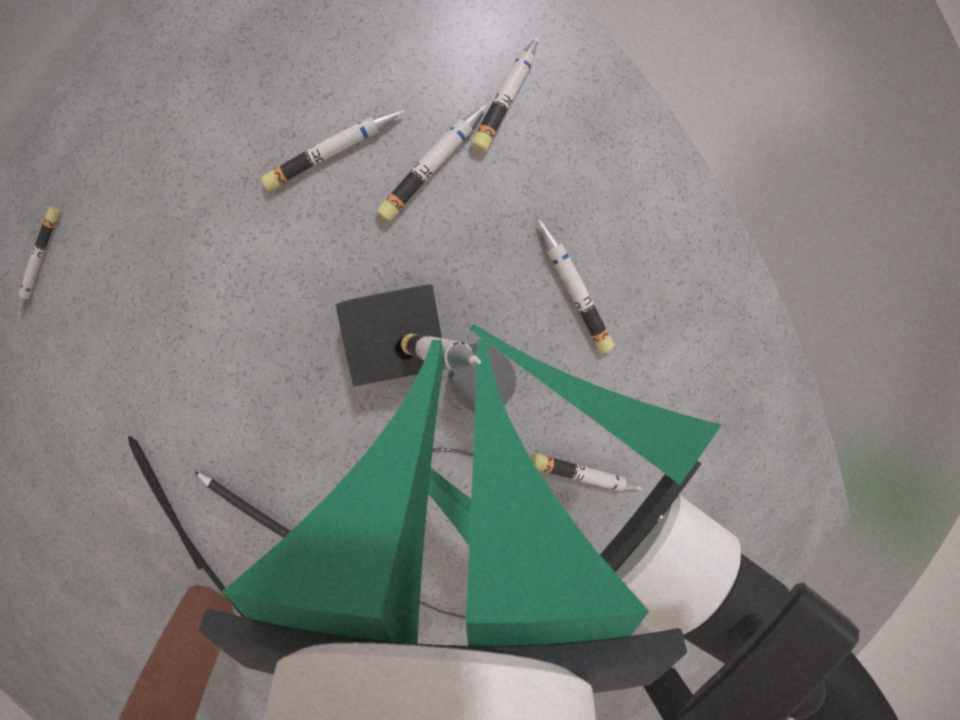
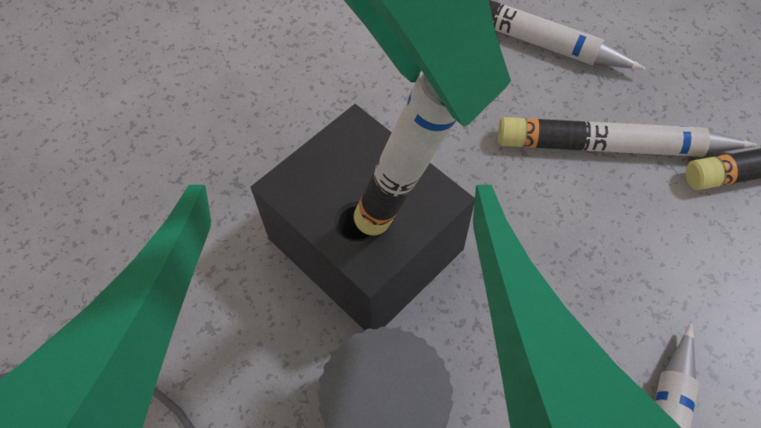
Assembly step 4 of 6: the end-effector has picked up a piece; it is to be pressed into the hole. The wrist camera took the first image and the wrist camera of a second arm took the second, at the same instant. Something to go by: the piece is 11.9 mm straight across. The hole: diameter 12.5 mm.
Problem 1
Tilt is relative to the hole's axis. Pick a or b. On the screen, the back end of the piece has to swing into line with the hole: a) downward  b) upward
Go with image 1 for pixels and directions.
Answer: a

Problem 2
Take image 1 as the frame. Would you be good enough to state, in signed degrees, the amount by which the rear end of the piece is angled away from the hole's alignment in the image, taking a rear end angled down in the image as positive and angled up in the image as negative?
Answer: -5.0°

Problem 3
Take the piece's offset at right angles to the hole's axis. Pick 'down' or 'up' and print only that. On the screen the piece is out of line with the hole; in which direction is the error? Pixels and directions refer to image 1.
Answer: up

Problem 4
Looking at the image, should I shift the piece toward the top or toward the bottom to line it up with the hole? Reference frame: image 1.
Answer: Shift it toward the bottom of the image.

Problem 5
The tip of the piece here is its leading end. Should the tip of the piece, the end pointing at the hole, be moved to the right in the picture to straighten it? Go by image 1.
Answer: Yes

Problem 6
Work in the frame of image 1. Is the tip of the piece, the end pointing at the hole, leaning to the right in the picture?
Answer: No

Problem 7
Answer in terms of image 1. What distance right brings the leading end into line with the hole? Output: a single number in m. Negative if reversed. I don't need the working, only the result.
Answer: -0.0034
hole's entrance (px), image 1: (405, 349)
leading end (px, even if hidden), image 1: (411, 344)
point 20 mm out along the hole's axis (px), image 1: (404, 355)
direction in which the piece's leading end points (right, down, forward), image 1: [-0.39, -0.09, 0.92]
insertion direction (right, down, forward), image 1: [-0.16, -0.19, 0.97]
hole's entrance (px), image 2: (357, 221)
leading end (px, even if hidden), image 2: (371, 218)
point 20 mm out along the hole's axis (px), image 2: (354, 189)
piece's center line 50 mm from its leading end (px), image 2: (409, 150)
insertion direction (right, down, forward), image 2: [0.01, 0.49, 0.87]
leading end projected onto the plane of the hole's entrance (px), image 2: (371, 223)
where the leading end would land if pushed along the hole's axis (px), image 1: (411, 343)

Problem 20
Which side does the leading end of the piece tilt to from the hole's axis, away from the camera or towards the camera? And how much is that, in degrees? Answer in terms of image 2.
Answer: away, 9.1 degrees

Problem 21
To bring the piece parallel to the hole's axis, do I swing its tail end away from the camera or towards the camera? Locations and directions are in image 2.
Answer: away

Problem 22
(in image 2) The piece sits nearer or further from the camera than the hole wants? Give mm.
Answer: Nearer, 1.1 mm.
